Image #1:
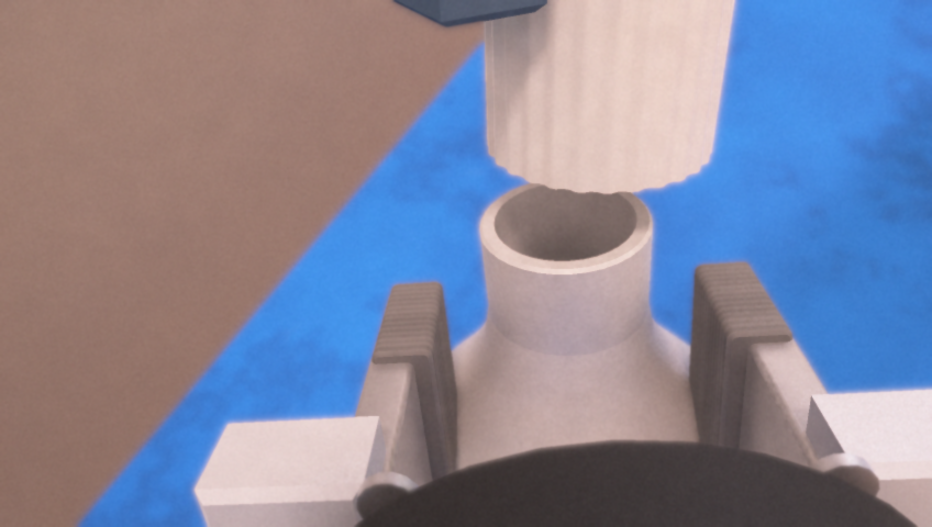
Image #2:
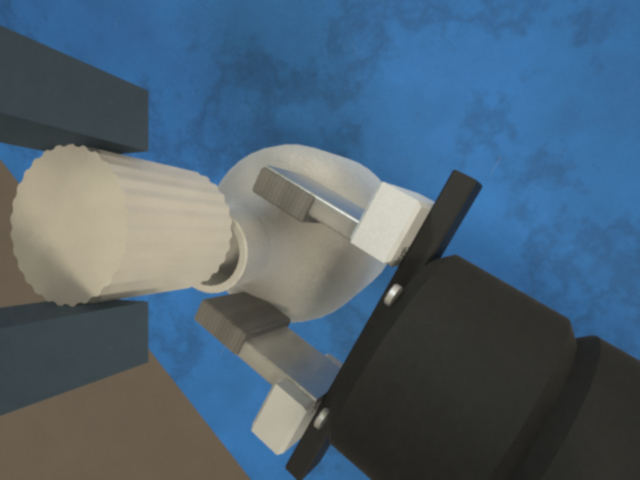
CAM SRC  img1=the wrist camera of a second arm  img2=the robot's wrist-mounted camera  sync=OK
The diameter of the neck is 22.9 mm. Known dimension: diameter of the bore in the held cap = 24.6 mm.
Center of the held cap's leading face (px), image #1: (596, 143)
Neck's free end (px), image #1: (564, 218)
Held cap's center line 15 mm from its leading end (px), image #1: (603, 25)
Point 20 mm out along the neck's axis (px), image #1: (559, 75)
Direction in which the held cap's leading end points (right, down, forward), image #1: [0.04, 0.84, 0.54]
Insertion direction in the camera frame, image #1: [0.11, 0.80, 0.59]
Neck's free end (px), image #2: (207, 250)
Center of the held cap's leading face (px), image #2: (181, 229)
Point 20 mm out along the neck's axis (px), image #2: (155, 260)
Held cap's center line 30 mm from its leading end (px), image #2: (70, 225)
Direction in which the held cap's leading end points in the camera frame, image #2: [0.36, 0.00, 0.93]
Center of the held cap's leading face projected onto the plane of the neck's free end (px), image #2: (202, 227)
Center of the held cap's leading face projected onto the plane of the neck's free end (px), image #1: (597, 200)
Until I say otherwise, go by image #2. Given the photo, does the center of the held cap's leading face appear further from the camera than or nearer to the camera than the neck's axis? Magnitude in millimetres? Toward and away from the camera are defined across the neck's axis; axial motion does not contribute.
Further, 0.4 mm
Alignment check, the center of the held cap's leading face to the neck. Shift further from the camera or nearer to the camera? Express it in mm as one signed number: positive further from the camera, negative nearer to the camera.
-0.4
